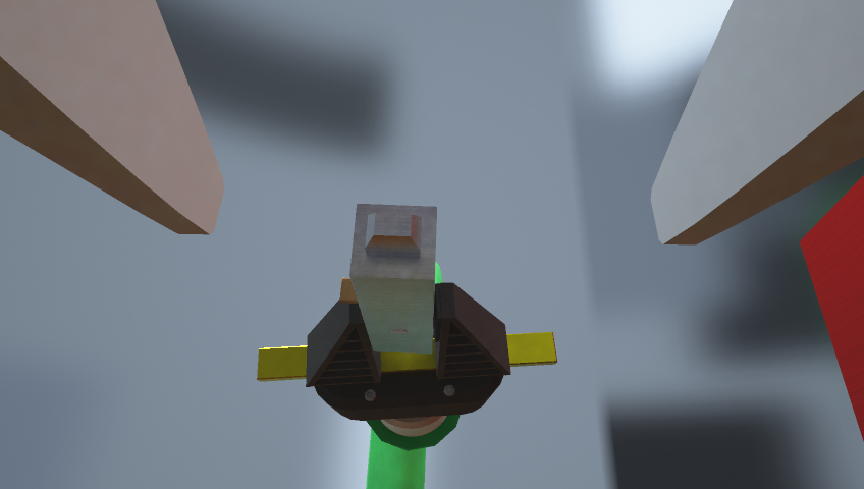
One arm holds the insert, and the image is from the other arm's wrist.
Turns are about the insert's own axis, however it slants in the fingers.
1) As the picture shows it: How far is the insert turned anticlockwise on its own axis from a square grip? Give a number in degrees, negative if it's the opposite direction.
-5.5

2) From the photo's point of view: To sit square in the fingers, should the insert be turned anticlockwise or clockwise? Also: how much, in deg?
5.5° anticlockwise

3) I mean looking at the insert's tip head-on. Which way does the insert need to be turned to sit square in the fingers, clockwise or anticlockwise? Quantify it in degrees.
5.5° anticlockwise

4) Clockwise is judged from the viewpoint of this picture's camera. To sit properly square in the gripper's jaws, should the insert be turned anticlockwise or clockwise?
anticlockwise
